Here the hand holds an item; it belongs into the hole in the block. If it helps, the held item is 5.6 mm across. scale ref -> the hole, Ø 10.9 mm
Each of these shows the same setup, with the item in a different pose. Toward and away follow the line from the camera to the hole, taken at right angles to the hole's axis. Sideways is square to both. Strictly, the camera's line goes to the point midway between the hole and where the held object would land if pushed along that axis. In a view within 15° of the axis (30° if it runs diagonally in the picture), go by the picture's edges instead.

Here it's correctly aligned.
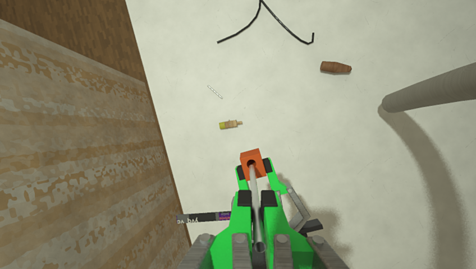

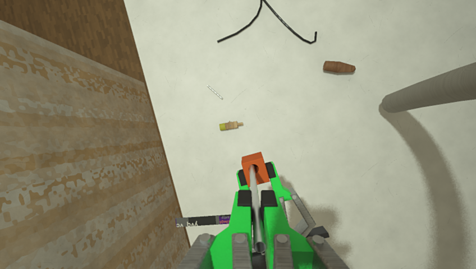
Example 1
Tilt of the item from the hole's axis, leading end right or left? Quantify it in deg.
0°

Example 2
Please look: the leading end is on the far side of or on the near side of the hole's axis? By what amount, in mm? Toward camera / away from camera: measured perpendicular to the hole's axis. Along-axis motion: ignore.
near side, 2.3 mm

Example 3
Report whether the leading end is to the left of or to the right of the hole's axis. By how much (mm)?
left, 1.9 mm

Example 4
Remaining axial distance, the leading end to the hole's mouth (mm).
Hard to tell from this far: about 0 to 19 mm. A closer look would settle it.

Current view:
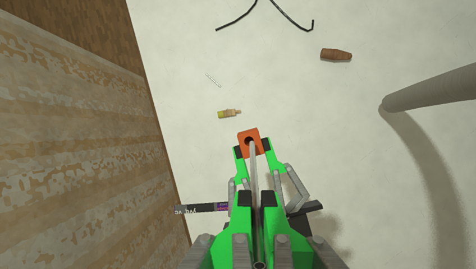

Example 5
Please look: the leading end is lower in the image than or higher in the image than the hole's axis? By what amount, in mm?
lower, 0.3 mm

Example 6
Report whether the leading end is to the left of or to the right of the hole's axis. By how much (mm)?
right, 2.9 mm

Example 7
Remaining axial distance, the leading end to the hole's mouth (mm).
Hard to tell when looking along the axis: about 7 to 31 mm. A look from the side would help.

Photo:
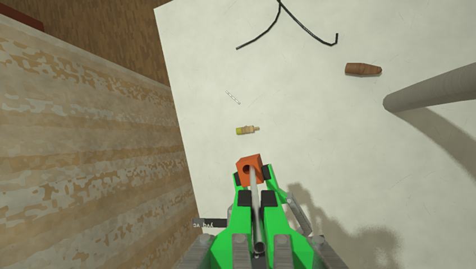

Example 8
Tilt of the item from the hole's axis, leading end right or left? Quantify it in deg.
left, 9°

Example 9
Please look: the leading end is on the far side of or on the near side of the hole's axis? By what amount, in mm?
near side, 5.0 mm

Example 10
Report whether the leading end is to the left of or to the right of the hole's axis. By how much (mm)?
right, 2.7 mm

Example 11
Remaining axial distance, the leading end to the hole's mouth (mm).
Hard to tell from this far: about 0 to 19 mm. A closer look would settle it.

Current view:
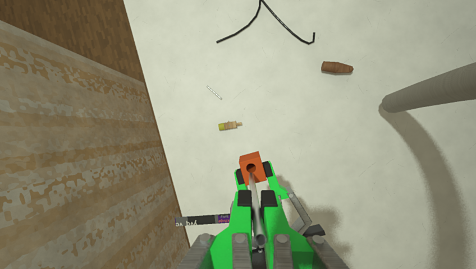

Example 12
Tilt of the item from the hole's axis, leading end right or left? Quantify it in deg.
left, 1°

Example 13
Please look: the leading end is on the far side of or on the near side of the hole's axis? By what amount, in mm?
far side, 6.4 mm

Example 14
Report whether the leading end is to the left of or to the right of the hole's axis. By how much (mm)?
left, 0.6 mm

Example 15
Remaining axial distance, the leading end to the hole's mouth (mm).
Hard to tell from this far: about 0 to 23 mm. A closer look would settle it.

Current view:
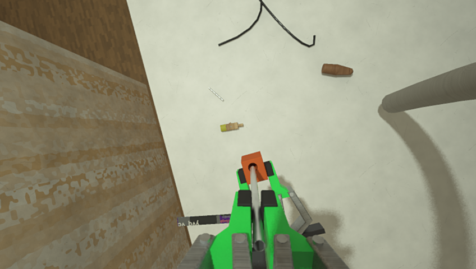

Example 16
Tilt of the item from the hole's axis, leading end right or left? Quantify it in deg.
0°

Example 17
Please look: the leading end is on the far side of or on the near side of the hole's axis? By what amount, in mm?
near side, 1.7 mm

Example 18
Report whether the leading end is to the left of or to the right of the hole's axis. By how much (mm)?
left, 0.2 mm

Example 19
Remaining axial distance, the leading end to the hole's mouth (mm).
Hard to tell from this far: about 6 to 30 mm. A closer look would settle it.

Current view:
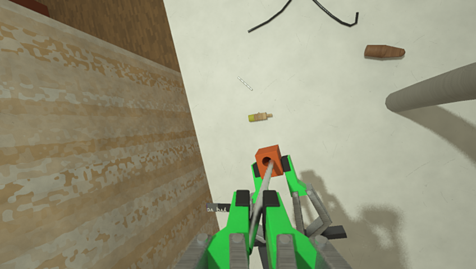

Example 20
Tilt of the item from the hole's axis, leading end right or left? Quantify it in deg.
0°

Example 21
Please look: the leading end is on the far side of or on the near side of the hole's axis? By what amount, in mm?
near side, 2.2 mm

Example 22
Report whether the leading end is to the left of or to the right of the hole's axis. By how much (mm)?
right, 4.8 mm

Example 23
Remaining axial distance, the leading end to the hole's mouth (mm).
Hard to tell from this far: about 0 to 21 mm. A closer look would settle it.

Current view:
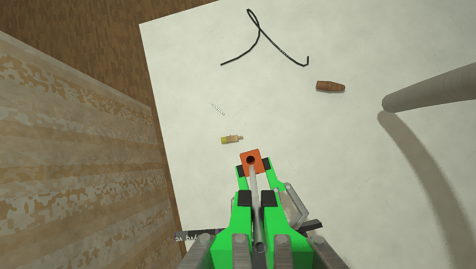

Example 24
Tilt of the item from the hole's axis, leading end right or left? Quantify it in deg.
left, 1°

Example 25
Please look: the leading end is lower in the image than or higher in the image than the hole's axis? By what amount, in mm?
lower, 5.1 mm

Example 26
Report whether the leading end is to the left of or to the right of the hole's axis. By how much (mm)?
right, 1.0 mm

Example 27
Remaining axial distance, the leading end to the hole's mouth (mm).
Hard to tell when looking along the axis: about 19 to 44 mm. A look from the side would help.
